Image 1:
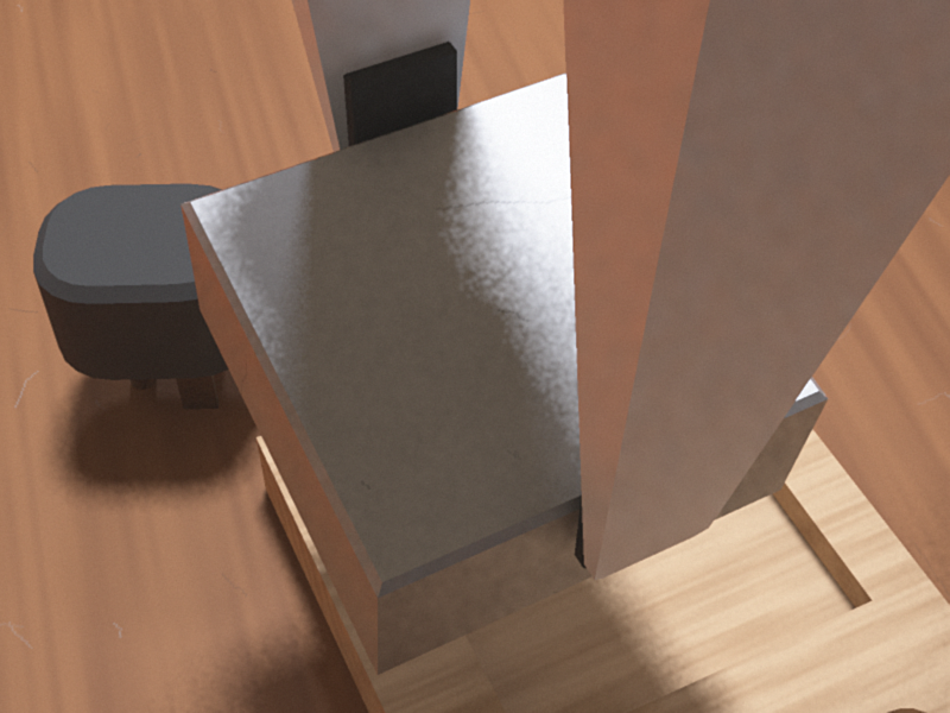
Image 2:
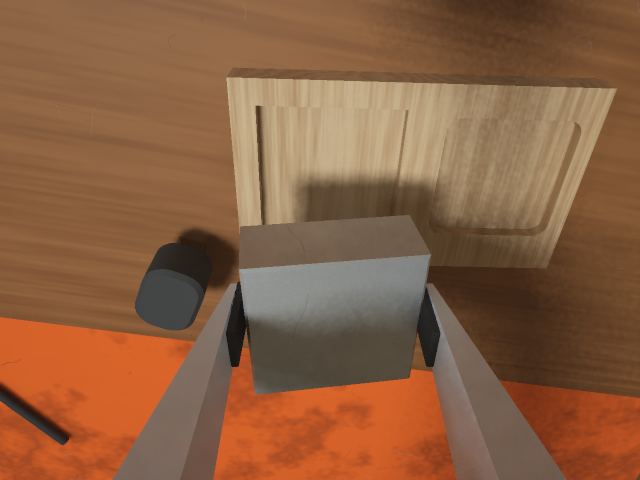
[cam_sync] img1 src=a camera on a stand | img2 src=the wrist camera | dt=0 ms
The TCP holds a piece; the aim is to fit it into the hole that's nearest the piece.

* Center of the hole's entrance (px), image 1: [610, 522]
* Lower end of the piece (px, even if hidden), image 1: [482, 401]
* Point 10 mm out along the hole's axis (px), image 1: [615, 486]
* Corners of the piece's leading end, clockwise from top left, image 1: [210, 316], [563, 187], [768, 490], [381, 667]
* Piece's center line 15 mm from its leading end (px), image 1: [490, 338]
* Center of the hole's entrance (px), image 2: [329, 177]
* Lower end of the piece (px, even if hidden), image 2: [325, 284]
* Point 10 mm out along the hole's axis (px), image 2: [329, 188]
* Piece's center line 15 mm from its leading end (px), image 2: [331, 312]
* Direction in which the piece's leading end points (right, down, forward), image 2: [-0.13, -0.56, 0.82]
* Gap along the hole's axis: 42.2 mm
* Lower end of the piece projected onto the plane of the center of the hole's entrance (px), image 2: [324, 223]
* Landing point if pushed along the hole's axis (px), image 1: [478, 569]

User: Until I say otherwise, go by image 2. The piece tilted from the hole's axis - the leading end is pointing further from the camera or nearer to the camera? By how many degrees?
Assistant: 1° nearer

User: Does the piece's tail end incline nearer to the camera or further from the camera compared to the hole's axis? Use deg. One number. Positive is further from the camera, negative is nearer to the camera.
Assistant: 1

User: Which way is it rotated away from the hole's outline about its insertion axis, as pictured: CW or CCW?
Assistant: CCW

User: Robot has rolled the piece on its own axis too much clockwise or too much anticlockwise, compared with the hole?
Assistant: anticlockwise

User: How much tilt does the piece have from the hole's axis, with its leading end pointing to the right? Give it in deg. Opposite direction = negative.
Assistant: -7

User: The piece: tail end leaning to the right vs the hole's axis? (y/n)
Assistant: Yes

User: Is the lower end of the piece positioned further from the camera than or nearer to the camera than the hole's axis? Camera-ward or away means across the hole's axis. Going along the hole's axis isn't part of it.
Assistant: Further

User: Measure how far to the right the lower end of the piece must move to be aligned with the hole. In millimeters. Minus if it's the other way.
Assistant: 2.5

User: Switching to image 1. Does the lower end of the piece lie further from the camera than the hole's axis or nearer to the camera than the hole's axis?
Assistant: Nearer

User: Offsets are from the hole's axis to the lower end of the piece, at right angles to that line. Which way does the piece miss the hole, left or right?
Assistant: left

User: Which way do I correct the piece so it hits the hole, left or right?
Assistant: right
